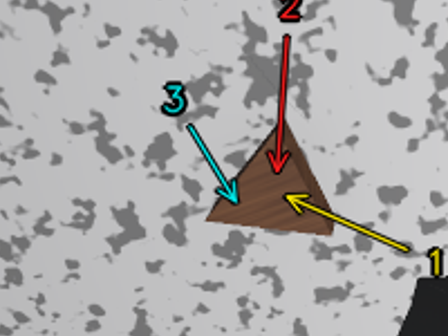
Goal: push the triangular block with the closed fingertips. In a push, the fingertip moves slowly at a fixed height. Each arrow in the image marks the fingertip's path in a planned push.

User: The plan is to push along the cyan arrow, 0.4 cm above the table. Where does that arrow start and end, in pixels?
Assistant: From [189, 126] to [235, 201]

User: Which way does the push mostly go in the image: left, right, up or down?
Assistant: down

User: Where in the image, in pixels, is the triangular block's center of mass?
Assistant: [274, 188]

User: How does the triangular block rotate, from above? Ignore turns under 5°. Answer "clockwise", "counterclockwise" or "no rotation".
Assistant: counterclockwise
